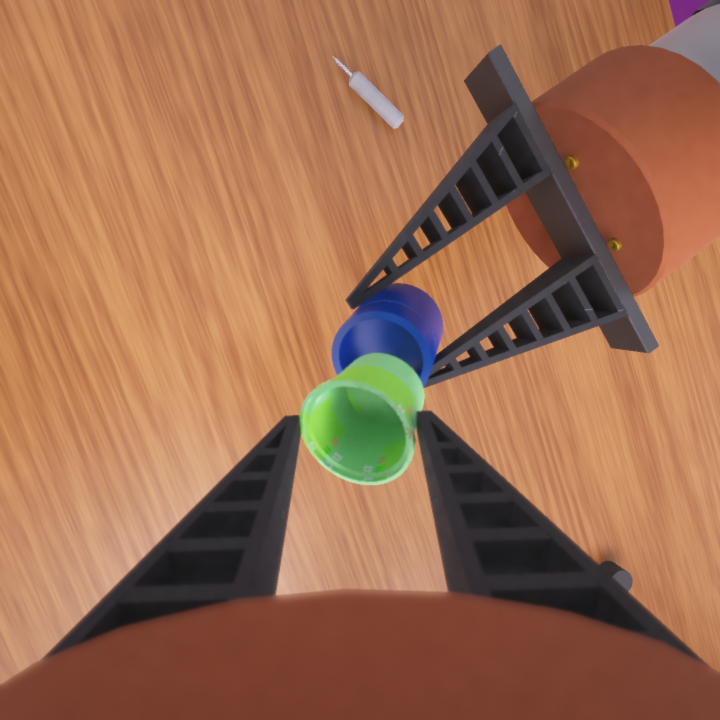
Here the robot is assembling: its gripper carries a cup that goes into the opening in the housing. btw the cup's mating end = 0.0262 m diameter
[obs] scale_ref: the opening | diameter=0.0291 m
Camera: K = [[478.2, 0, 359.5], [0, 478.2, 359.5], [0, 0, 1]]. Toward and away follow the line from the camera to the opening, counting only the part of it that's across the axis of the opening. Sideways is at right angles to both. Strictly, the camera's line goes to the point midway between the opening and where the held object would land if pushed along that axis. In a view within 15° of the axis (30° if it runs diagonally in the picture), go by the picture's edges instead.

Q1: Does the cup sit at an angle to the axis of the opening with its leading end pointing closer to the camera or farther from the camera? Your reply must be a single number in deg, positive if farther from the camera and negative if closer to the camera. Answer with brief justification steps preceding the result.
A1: If it were straight, the cup would be seen about 31° from end-on
It's seen about 35° from end-on
Its tail end leans 35 - 31 = 4° farther from the camera, so its leading end points closer to the camera
Final answer: -4
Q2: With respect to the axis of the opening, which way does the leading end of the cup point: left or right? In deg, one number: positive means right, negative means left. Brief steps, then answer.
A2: Leading end at (383, 391)
20 mm back along its center line: (360, 425)
If it were straight, that would be at (366, 424)
The difference has a component of 5.2 px left
At about 3.64 px/mm, that's 5.2 / 3.64 = 1.4 mm
Its tail end leans asin(1.4 / 20) = 4° that way, so its leading end points right
Final answer: 4
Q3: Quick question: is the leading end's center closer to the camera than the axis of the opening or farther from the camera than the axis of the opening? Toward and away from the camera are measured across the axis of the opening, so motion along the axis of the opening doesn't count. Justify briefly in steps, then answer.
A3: Leading end at (383, 391), opening at (379, 359)
Gap along the axis ≈ 14.2 mm
Pushed straight in, it lands at (392, 371)
Its miss has a component of 4.6 px farther from the camera
Scale that way ≈ 2.62 px/mm
Offset = 4.6 / 2.62 = 1.8 mm
Final answer: farther
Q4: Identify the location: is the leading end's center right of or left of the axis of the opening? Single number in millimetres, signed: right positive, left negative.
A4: 5.7
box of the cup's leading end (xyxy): [344, 353, 424, 427]
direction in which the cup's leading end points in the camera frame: [0.36, -0.42, 0.83]
